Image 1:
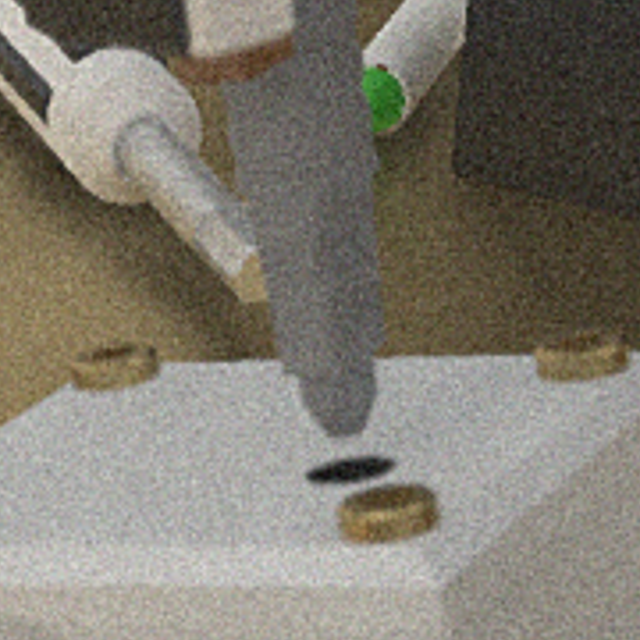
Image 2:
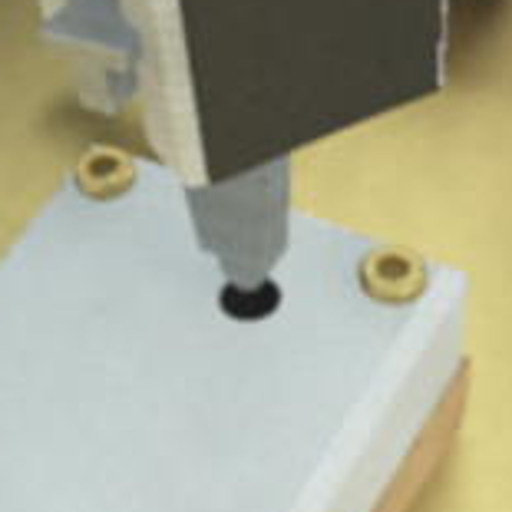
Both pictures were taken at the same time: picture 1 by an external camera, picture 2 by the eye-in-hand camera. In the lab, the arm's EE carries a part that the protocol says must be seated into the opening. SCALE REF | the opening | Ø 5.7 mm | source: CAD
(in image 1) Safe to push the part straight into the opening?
Yes. It's lined up and straight, so guide it straight in.
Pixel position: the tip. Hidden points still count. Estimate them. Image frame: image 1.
(345, 433)
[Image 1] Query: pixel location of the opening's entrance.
(350, 470)
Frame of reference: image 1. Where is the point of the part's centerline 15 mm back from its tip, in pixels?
(312, 211)
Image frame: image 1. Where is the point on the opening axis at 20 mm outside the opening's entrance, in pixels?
(306, 174)
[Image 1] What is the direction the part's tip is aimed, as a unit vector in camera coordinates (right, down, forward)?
[0.17, 0.92, 0.35]
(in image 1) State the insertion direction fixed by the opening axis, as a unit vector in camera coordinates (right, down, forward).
[0.17, 0.92, 0.35]
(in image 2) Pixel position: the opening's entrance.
(249, 297)
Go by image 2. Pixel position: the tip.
(248, 280)
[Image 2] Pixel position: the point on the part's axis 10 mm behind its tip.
(239, 209)
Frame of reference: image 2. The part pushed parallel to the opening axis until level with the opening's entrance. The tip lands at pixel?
(250, 296)
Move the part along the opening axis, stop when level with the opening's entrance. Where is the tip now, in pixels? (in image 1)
(351, 470)
